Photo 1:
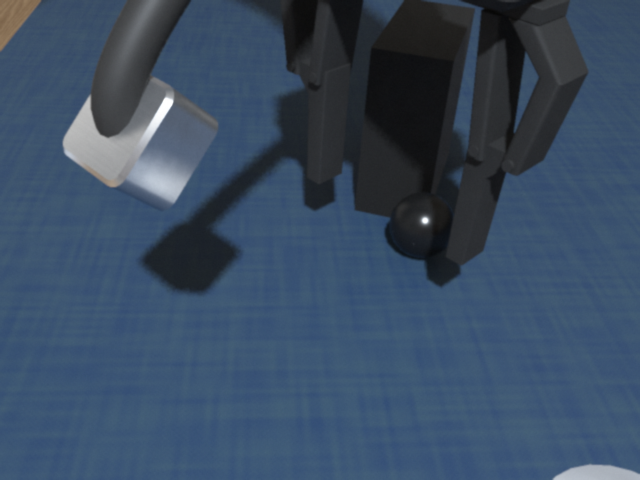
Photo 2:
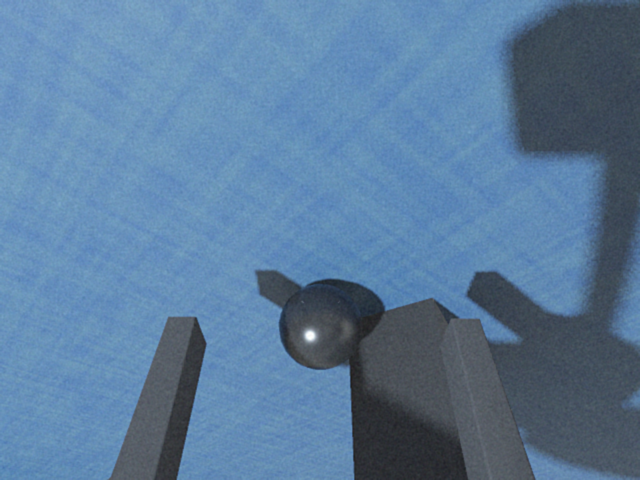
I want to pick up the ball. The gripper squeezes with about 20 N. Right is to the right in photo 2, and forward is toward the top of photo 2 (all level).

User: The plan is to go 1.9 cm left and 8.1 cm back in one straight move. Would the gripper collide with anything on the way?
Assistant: Yes
